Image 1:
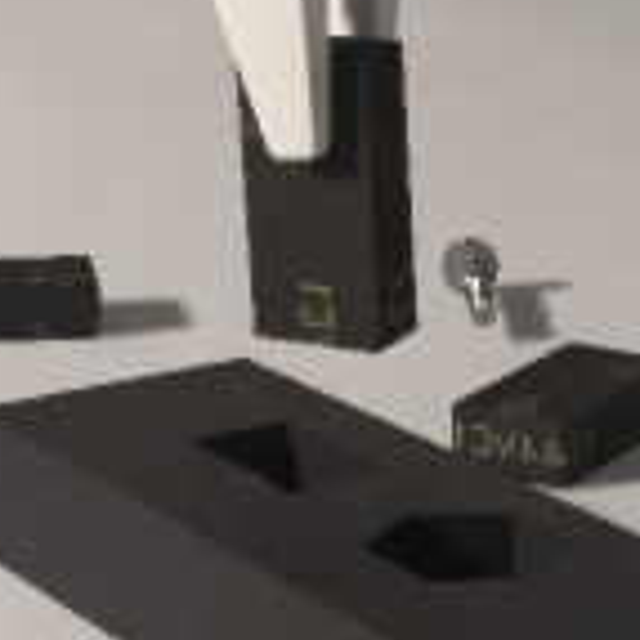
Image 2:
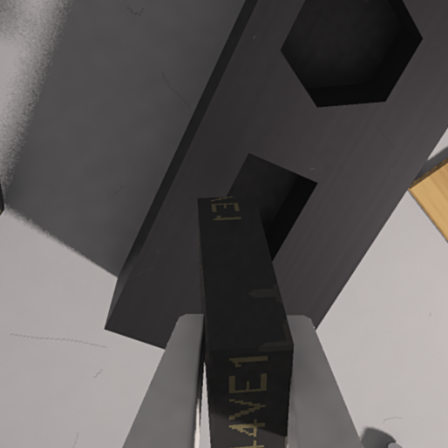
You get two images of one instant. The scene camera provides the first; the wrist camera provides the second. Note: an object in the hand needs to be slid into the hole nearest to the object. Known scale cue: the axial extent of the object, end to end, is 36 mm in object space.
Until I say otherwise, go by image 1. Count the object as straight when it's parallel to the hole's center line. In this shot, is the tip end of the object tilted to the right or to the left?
It's tilted to the right.
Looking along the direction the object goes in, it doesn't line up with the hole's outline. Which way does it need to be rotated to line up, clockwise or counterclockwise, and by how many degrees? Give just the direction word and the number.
clockwise 25
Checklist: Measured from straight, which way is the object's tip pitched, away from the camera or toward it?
The tip is pitched 2° away from the camera.
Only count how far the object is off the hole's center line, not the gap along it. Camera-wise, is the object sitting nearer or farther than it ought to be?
farther
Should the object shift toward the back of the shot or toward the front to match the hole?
Toward the front
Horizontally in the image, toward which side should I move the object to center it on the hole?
The left.
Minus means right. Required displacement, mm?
5.7 mm
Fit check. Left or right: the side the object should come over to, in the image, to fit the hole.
Left
